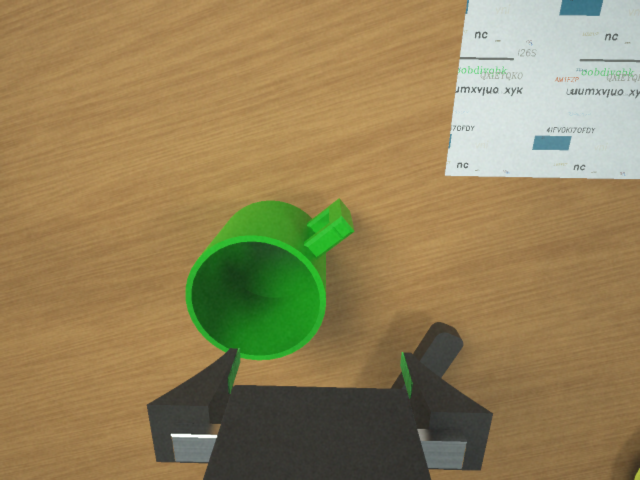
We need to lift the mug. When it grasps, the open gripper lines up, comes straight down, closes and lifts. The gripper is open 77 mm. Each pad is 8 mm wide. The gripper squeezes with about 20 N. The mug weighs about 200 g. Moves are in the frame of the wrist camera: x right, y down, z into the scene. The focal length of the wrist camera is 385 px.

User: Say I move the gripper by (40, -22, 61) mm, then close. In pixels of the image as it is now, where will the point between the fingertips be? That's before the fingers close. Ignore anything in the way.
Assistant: (383, 292)

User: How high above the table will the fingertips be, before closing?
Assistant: 52 mm

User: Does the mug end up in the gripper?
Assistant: No.

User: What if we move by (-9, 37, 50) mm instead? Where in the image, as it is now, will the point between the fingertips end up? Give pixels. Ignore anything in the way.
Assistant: (304, 393)

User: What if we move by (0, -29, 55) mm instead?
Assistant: (320, 283)

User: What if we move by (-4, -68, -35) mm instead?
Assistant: (311, 208)

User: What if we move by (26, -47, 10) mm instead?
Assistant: (371, 257)

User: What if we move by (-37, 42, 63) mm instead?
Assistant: (262, 391)

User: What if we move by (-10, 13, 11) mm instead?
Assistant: (299, 375)

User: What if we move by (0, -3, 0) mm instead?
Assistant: (320, 351)

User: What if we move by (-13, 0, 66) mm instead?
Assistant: (299, 326)
